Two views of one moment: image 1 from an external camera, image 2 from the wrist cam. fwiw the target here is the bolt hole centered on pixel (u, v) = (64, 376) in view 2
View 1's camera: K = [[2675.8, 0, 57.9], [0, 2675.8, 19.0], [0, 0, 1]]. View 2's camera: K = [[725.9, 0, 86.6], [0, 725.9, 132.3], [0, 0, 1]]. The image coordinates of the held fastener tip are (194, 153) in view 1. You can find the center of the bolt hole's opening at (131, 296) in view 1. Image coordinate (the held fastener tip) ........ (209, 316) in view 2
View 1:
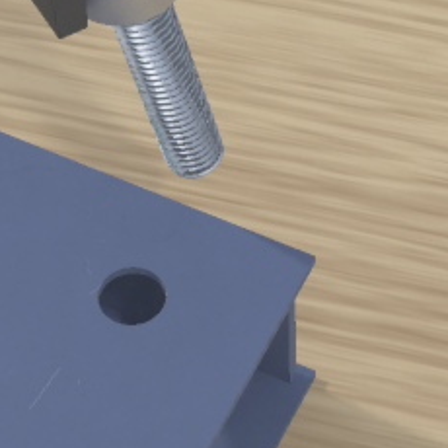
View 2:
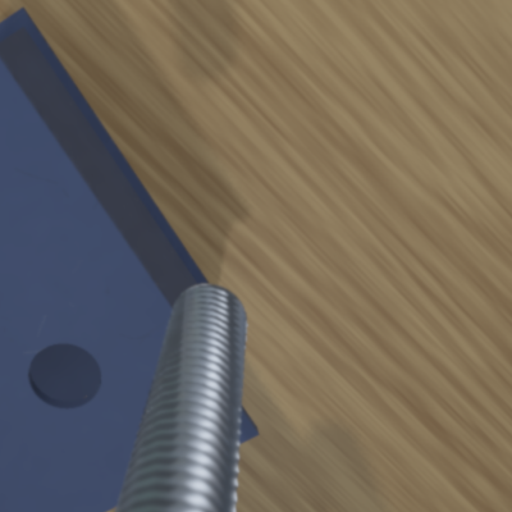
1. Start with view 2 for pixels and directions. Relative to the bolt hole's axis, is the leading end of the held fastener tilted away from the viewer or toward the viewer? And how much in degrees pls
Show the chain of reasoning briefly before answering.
If it were straight, the held fastener would be seen about 29° from end-on
It's seen about 26° from end-on
Its back end leans 29 - 26 = 3° toward the viewer, so its leading end points away from the viewer
Answer: away, 3 degrees
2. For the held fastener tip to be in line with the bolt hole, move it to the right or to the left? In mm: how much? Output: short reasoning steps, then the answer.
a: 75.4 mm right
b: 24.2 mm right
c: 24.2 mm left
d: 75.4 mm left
Leading end at (209, 316), bolt hole at (64, 376)
Gap along the axis ≈ 8.5 mm
Pushed straight in, it lands at (205, 291)
Its miss has a component of 138.6 px to the right
Scale that way ≈ 5.73 px/mm
Offset = 138.6 / 5.73 = 24.2 mm
Answer: c
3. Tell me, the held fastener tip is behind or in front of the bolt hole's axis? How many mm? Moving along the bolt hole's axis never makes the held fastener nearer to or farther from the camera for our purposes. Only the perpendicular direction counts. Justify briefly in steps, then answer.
View 2: leading end at (209, 316), bolt hole at (64, 376)
View 1: leading end at (194, 153), bolt hole at (131, 296)
Let g be the gap along the axis, d the offset away from view 2's camera, and s the offset to the right in view 2
s ≈ 24.2 mm
In view 2 it looks -13.0 mm out along the axis: 0.55 g + 0.82 d - 0.13 s = -13.0
In view 1 it looks 26.3 mm out along the axis: 0.54 g - 0.77 d + 0.34 s = 26.3
Solving: g = 8.3 mm, d = -17.6 mm
Answer: in front, 17.6 mm
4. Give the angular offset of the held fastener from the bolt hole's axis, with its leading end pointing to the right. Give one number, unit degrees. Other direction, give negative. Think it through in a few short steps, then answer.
Leading end at (209, 316)
30 mm back along its center line: (190, 428)
If it were straight, that would be at (232, 439)
The difference has a component of 42.5 px to the left
At about 8.43 px/mm, that's 42.5 / 8.43 = 5.0 mm
Its back end leans asin(5.0 / 30) = 10° that way, so its leading end points to the right
Answer: 10
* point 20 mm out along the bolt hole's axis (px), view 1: (126, 237)
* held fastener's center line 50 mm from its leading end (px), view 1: (140, 7)
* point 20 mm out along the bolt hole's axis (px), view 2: (51, 451)
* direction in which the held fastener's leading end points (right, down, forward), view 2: [0.24, -0.21, 0.95]
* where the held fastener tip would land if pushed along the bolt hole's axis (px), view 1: (196, 178)
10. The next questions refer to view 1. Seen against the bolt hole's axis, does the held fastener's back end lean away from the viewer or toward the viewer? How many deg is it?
toward, 2 degrees
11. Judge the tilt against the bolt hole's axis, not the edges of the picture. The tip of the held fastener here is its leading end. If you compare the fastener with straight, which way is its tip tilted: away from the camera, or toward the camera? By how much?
Away from the camera, 2 degrees
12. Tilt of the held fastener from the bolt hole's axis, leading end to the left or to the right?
right
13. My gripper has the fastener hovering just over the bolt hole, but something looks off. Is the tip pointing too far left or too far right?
Too far right.
